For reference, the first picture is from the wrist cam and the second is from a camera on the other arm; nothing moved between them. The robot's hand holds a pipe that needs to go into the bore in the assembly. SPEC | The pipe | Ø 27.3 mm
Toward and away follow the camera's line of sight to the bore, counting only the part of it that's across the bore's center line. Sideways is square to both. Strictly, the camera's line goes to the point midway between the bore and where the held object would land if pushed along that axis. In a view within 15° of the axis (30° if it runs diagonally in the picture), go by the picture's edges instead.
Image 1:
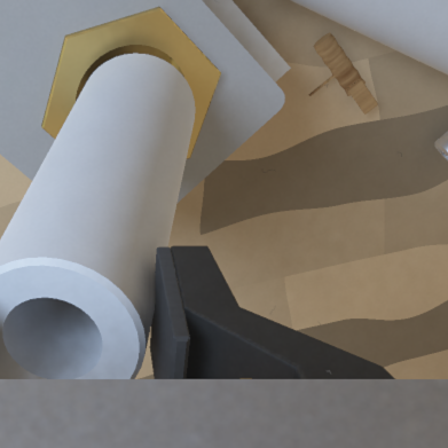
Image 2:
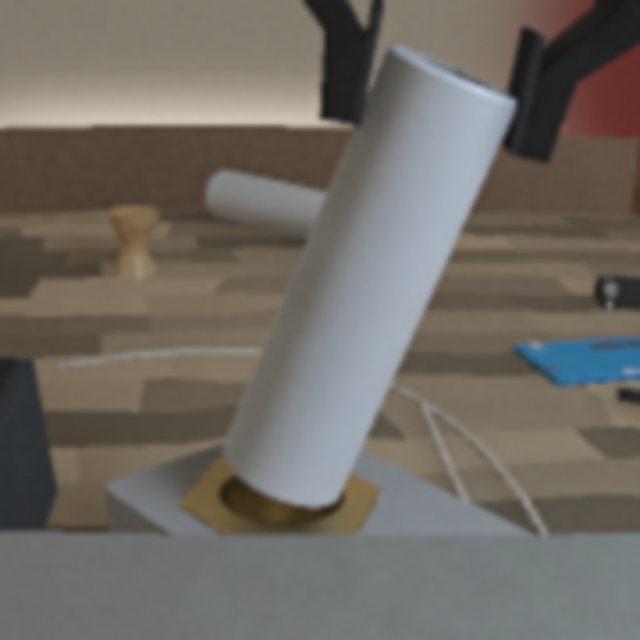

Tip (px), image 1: (137, 110)
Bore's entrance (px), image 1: (131, 101)
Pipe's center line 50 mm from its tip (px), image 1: (101, 208)
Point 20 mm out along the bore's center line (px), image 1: (149, 133)
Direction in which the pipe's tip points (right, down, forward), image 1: [0.21, -0.53, 0.82]
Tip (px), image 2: (281, 469)
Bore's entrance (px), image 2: (281, 494)
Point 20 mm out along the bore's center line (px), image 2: (284, 411)
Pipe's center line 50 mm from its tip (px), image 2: (371, 262)
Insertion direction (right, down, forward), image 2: [-0.06, 0.92, 0.40]
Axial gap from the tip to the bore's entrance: 6 mm
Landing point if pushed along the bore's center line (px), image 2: (281, 494)
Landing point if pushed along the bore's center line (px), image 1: (132, 101)
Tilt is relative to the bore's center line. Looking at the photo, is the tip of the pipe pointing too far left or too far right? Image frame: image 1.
It's pointing too far right.
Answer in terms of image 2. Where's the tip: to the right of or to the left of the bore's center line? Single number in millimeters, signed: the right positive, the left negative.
0
